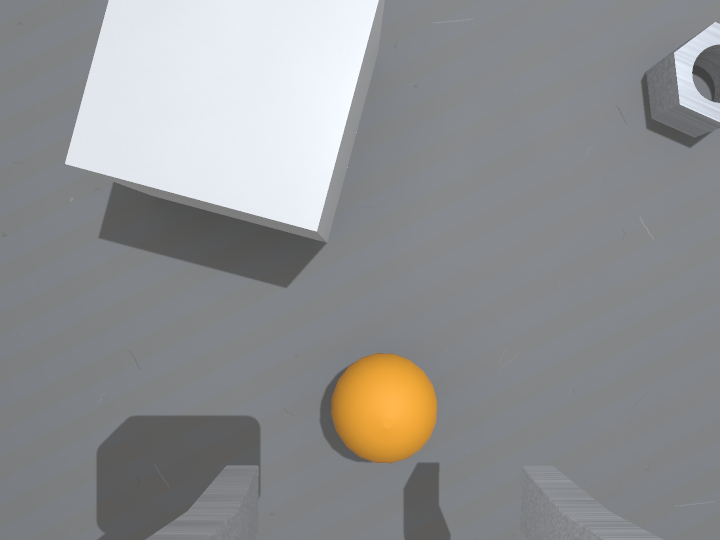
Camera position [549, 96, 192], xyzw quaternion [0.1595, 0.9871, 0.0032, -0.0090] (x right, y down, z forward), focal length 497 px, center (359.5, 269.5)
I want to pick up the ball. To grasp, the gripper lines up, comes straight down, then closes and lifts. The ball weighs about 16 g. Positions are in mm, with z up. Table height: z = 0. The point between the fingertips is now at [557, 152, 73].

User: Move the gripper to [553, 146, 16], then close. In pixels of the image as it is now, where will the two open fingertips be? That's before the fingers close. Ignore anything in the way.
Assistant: [295, 405] and [472, 406]

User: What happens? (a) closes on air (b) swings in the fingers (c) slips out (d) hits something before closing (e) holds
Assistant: e

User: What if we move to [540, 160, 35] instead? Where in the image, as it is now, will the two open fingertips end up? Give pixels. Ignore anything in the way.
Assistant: [340, 450] and [538, 450]
